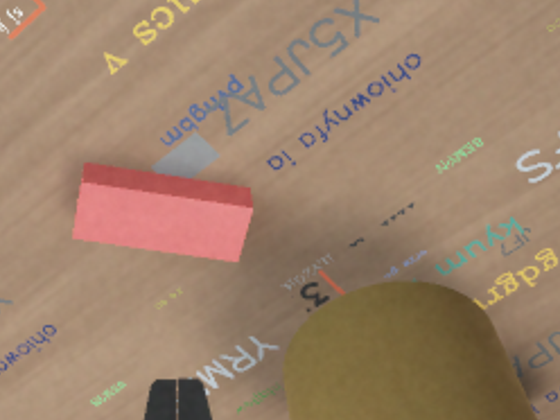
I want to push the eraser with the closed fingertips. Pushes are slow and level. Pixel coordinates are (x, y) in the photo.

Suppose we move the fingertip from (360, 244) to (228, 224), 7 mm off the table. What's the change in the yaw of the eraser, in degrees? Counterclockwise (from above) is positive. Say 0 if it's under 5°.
0
